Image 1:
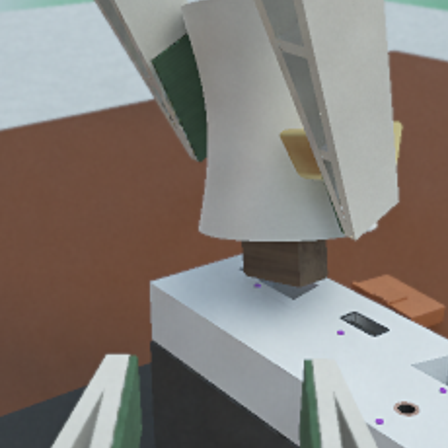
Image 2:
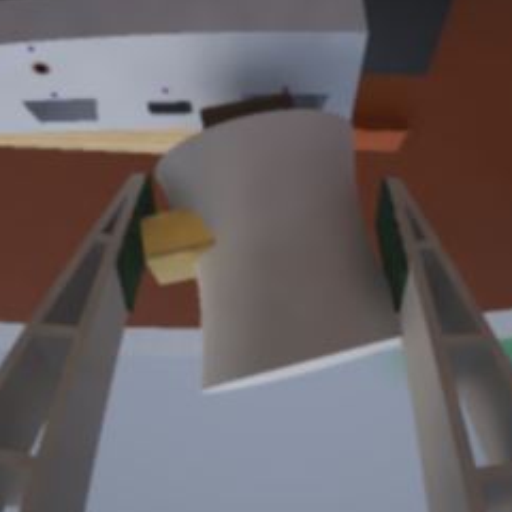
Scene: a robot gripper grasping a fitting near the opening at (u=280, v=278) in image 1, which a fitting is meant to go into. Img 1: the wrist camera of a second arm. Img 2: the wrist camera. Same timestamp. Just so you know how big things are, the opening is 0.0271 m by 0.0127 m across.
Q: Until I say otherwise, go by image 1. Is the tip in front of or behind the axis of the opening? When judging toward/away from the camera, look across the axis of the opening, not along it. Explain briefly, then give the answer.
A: Image 1: tip at (288, 277), opening at (280, 278)
Image 2: tip at (244, 110), opening at (285, 106)
Let g be the gap along the axis, d the offset away from image 1's camera, and s the offset to the right in image 1
s ≈ 2.2 mm
In image 1 it looks 0.2 mm out along the axis: 0.9 g + 0.43 d = 0.2
In image 2 it looks -12.0 mm across the axis (right is positive): 0.73 d - 0.68 s = -12.0
Solving: g = 7.1 mm, d = -14.4 mm
Answer: in front
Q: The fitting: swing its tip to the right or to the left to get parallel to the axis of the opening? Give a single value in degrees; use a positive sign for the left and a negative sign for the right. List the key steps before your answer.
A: Tip at (288, 277)
50 mm back along its center line: (278, 98)
If it were straight, that would be at (295, 104)
The difference has a component of 18.2 px to the left
At about 3.75 px/mm, that's 18.2 / 3.75 = 4.9 mm
Its back end leans asin(4.9 / 50) = 6° that way, so its tip points to the right
Answer: +6
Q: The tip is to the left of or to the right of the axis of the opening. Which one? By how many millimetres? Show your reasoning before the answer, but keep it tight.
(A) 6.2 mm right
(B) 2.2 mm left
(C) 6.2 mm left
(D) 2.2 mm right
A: Tip at (288, 277), opening at (280, 278)
Gap along the axis ≈ 7.1 mm
Pushed straight in, it lands at (287, 299)
Its miss has a component of 7.3 px to the right
Scale that way ≈ 3.32 px/mm
Offset = 7.3 / 3.32 = 2.2 mm
Answer: D
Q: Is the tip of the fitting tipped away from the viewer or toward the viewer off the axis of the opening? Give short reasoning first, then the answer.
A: If it were straight, the fitting would be seen about 65° from end-on
It's seen about 78° from end-on
Its back end leans 78 - 65 = 13° away from the viewer, so its tip points toward the viewer
Answer: toward
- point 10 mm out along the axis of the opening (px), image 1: (281, 248)
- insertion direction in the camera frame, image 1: [-0.02, 0.86, 0.50]
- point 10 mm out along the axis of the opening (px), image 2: (285, 133)
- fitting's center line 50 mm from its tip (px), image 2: (287, 272)
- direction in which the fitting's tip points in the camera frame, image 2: [-0.25, -0.88, 0.39]
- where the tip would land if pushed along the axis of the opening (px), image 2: (245, 91)
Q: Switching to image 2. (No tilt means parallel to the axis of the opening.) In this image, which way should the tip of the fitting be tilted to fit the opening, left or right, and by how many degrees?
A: Right, 14 degrees
